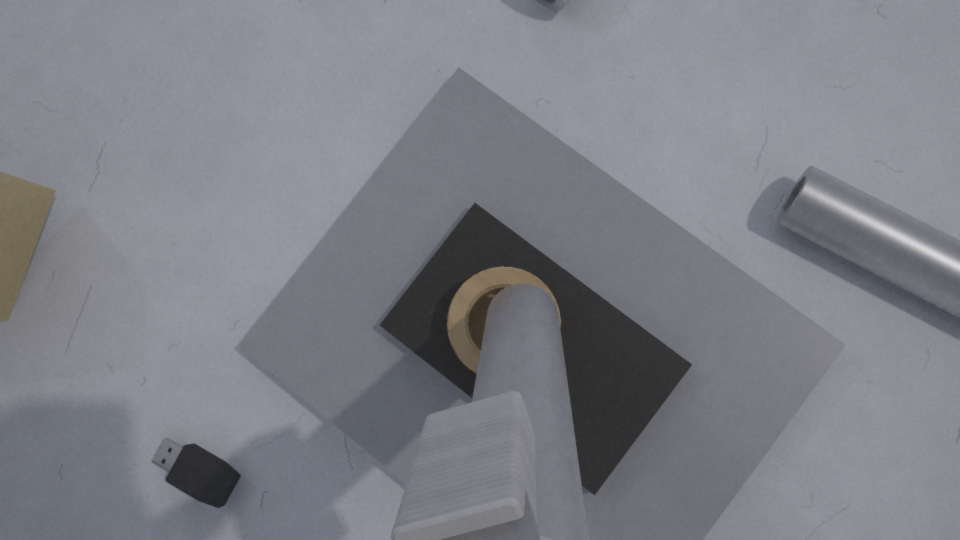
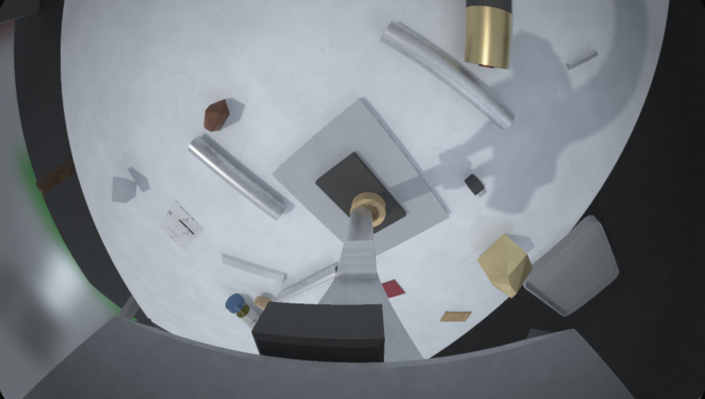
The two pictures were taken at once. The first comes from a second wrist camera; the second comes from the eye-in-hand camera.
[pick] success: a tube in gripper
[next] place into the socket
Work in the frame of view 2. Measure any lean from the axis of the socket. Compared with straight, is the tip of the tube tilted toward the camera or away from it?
The tip is tilted 21° away from the camera.
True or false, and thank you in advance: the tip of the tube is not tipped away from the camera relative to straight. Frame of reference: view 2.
False
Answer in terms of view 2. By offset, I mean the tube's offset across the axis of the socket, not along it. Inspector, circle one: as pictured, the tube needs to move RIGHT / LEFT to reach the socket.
Right
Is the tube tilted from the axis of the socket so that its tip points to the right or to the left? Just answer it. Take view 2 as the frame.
left
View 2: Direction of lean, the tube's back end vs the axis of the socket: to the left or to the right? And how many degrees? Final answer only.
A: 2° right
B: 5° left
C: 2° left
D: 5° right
A
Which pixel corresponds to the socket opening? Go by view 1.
[503, 322]
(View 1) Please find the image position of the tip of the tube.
[522, 318]
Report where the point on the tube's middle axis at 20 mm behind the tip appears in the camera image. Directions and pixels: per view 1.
[522, 342]
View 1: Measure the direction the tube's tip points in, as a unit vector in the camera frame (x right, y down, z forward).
[0.05, -0.22, 0.97]
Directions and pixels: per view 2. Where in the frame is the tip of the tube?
[361, 217]
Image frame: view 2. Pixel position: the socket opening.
[367, 214]
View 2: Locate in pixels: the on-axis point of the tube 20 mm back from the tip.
[360, 224]
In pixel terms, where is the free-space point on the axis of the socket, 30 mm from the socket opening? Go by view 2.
[365, 237]
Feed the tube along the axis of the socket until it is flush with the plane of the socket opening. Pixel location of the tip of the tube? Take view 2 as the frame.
[361, 213]
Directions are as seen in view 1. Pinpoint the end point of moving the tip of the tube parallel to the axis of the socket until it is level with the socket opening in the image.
[523, 319]
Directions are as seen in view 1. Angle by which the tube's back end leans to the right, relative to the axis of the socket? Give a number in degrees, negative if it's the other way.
1
